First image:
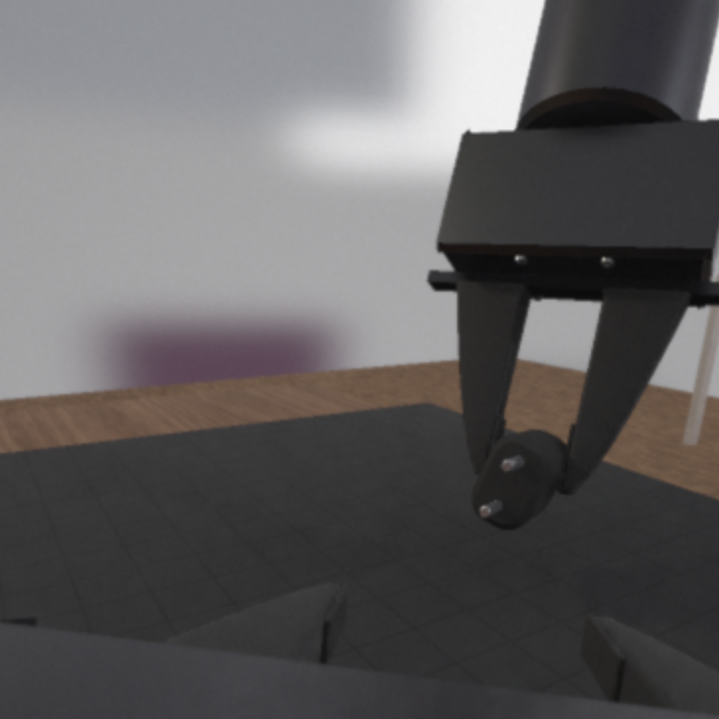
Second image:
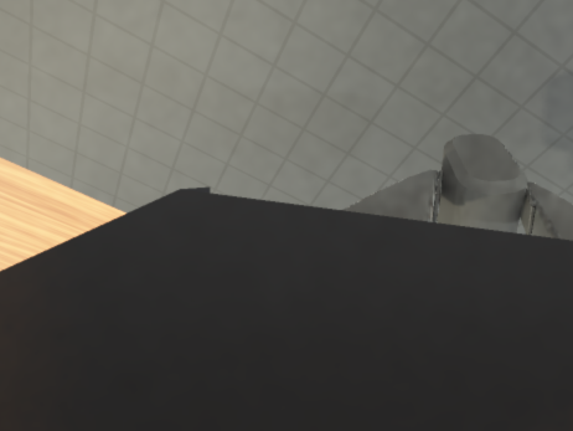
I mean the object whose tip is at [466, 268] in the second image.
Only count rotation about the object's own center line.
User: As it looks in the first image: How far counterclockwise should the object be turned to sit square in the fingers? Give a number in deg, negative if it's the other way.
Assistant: 18
